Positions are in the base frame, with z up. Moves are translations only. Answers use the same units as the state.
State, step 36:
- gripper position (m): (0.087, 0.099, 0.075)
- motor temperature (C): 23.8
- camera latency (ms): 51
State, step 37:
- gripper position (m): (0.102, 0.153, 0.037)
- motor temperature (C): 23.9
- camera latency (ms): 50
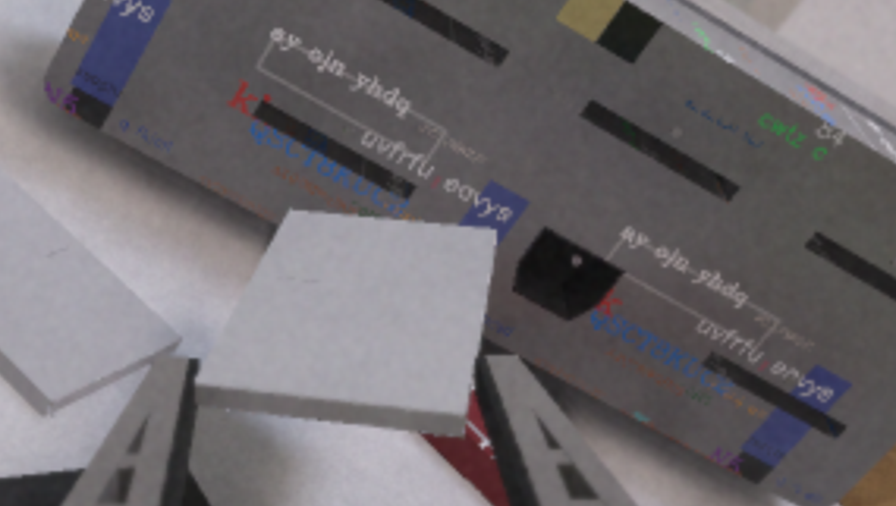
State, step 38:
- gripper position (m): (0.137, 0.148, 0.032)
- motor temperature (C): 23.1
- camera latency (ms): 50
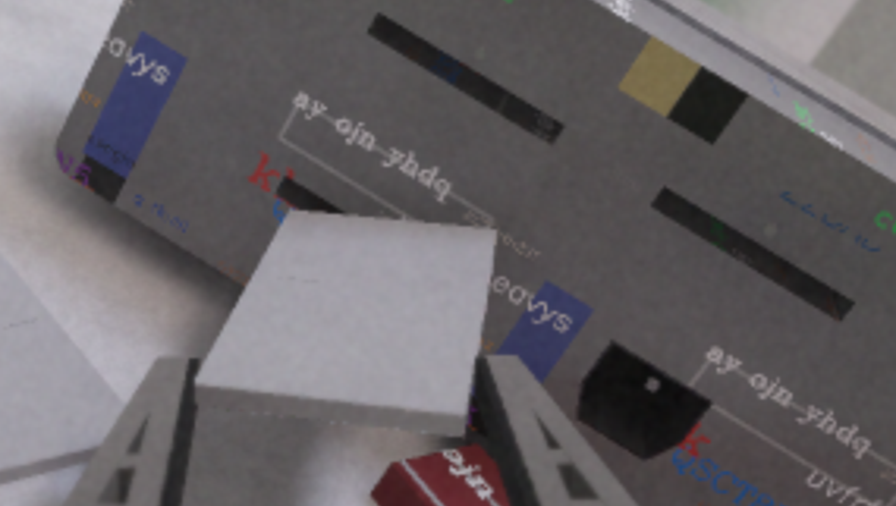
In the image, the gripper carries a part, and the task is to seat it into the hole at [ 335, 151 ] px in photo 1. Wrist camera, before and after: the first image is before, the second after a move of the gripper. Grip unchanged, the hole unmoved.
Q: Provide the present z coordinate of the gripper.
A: 0.032
